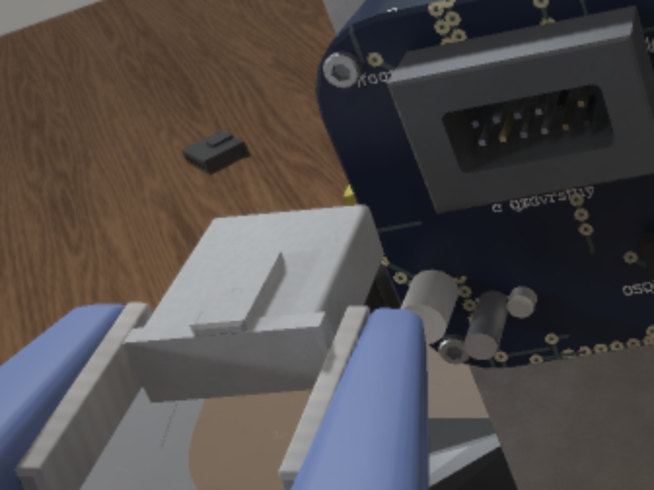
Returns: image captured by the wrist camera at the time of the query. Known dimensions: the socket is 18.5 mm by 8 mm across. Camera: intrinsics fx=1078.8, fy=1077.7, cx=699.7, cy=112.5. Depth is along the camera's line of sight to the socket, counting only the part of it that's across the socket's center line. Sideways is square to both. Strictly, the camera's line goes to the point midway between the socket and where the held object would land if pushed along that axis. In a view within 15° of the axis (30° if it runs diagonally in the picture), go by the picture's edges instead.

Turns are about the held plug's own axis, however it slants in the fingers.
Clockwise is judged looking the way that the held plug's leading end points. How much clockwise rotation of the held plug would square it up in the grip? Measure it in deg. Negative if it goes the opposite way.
7

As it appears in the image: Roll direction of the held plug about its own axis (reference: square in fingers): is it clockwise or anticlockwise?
Anticlockwise

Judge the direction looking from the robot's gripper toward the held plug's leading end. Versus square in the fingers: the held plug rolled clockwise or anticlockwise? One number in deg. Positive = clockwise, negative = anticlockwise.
-7
